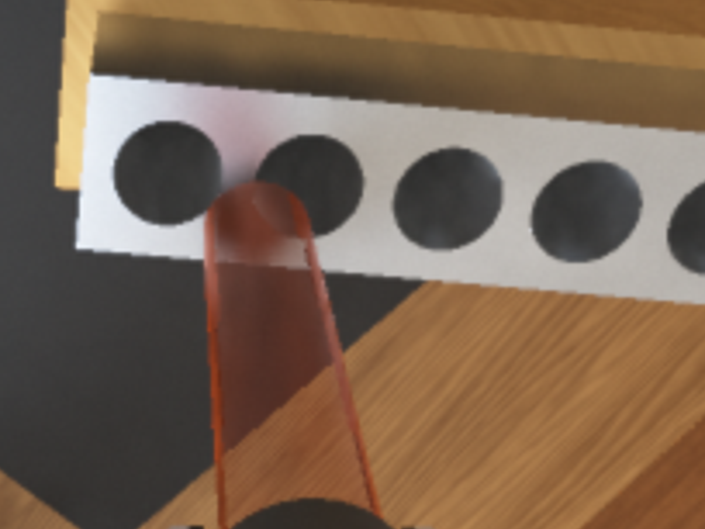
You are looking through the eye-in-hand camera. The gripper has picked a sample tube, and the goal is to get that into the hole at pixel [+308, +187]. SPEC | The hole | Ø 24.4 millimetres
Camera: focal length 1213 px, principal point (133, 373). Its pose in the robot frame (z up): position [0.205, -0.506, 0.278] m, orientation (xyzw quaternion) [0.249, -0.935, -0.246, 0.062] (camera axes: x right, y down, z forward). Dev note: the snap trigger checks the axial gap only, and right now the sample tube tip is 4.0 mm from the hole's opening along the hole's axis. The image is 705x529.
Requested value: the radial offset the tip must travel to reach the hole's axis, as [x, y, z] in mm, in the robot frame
[-5.8, -13.1, 0.0]
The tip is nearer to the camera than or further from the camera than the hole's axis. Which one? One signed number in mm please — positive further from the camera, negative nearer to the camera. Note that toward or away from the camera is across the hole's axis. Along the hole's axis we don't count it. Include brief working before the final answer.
Tip at (255, 230), hole at (308, 187)
Gap along the axis ≈ 4.0 mm
Pushed straight in, it lands at (254, 223)
Its miss has a component of 19.6 px further from the camera
Scale that way ≈ 4.18 px/mm
Offset = 19.6 / 4.18 = 4.7 mm
So: 4.7
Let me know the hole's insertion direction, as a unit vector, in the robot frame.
[0.00, 0.00, -1.00]
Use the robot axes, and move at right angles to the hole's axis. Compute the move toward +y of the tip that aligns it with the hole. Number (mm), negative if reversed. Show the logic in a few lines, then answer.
Move to the right ≈ 13.5 mm, along [-0.68, -0.73, 0.00]
Move further from the camera ≈ -4.7 mm, along [-0.73, 0.68, 0.00]
y: 13.5 × -0.73 + -4.7 × 0.68 = -13.1 mm
So: -13.1
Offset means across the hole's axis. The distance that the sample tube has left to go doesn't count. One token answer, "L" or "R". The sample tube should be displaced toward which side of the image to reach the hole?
R
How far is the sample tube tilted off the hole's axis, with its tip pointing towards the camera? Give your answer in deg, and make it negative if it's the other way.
0
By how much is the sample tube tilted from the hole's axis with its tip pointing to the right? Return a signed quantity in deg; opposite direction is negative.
1
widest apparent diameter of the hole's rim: 112 px
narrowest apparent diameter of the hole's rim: 102 px
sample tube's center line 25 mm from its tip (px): (263, 278)
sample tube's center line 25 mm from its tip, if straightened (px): (265, 277)
